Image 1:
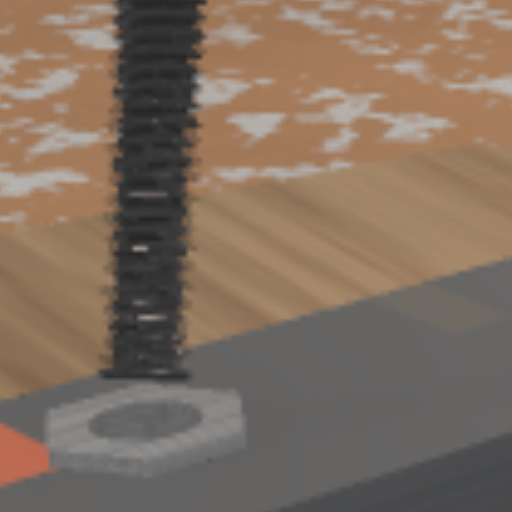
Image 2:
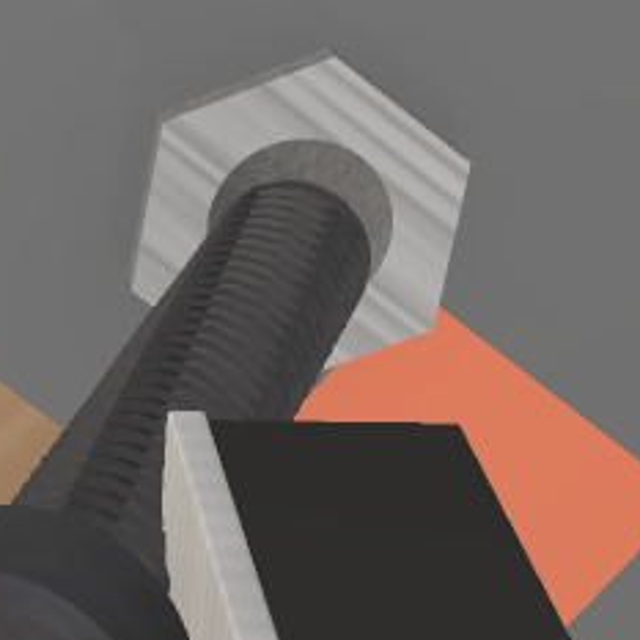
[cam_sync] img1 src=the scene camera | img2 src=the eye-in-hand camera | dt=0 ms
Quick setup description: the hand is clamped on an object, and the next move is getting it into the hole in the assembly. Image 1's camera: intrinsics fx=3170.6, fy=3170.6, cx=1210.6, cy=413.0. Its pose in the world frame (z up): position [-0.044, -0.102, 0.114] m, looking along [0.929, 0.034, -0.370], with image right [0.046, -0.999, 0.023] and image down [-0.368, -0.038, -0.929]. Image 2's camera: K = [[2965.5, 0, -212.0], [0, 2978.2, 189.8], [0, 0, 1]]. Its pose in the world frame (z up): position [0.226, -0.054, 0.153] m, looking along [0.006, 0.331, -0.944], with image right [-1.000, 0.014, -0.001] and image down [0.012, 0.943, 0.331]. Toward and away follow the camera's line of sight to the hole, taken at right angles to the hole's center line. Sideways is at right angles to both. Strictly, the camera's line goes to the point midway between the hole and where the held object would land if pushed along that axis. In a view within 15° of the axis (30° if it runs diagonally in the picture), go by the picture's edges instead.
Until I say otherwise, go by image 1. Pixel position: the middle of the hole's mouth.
[145, 420]

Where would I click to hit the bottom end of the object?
[144, 379]

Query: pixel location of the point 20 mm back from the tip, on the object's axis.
[154, 143]

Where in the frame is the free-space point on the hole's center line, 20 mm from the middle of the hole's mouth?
[120, 195]

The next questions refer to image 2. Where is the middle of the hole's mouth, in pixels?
[299, 227]

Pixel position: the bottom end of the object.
[294, 251]

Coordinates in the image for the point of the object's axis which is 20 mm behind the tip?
[197, 402]

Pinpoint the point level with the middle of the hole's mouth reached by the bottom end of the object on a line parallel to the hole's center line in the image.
[283, 227]

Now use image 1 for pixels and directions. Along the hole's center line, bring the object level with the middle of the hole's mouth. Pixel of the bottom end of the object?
[148, 416]

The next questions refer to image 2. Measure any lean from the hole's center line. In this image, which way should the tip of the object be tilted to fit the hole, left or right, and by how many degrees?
Left, 18.8 degrees

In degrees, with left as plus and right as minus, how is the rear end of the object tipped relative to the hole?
+18.8°

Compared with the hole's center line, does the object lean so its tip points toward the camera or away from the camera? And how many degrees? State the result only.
Away, 9.7 degrees

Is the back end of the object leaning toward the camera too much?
Yes
